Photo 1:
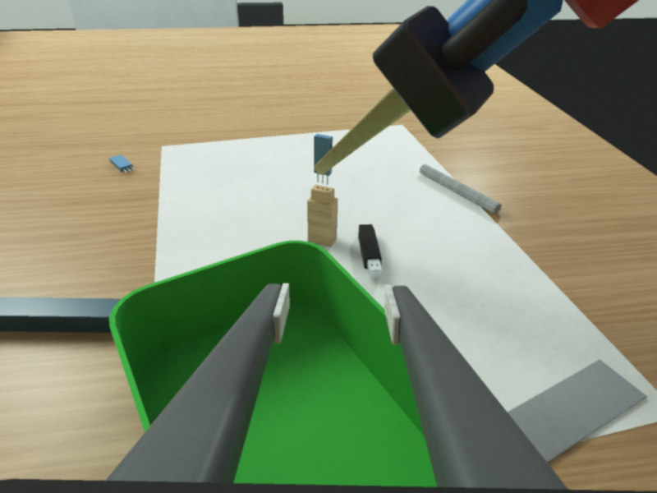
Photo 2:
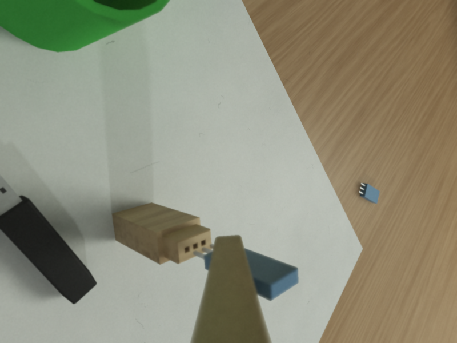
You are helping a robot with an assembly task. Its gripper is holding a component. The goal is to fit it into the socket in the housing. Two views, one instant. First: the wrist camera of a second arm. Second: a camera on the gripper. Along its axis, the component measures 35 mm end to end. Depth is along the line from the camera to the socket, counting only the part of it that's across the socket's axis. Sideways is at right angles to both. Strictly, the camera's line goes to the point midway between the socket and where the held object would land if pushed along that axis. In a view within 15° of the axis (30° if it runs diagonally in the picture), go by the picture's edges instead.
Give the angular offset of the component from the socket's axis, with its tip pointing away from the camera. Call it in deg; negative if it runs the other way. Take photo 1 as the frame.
0
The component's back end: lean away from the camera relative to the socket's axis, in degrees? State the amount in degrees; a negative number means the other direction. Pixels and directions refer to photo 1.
0
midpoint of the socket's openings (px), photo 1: [322, 188]
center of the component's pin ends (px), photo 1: [322, 183]
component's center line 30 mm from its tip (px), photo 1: [323, 142]
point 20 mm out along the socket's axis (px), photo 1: [322, 162]
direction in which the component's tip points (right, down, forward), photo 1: [-0.02, 0.81, 0.59]
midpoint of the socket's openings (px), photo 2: [195, 246]
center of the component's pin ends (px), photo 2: [202, 248]
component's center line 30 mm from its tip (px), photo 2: [272, 278]
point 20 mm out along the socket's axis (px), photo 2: [236, 263]
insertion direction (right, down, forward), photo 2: [-0.68, -0.09, 0.73]
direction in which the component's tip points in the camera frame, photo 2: [-0.67, -0.10, 0.73]
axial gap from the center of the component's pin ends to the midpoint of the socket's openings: 4 mm
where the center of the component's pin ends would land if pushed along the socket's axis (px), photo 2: [195, 245]
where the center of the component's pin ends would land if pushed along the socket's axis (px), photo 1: [322, 188]
